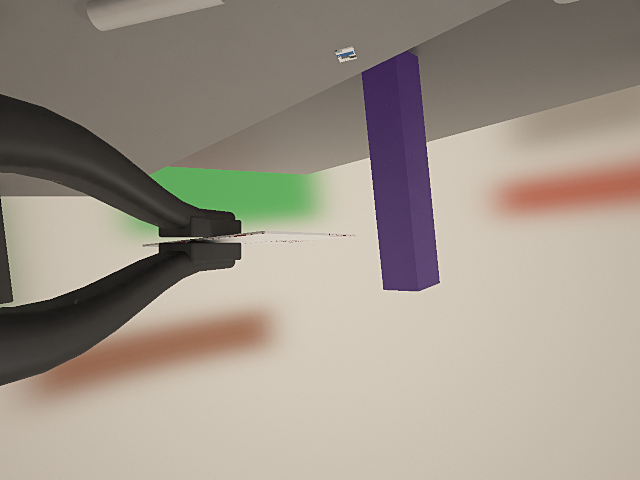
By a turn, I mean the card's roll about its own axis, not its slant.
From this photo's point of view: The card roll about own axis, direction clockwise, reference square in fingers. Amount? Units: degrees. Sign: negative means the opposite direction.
-5
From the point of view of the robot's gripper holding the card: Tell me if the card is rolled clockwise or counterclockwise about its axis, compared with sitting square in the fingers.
Counterclockwise
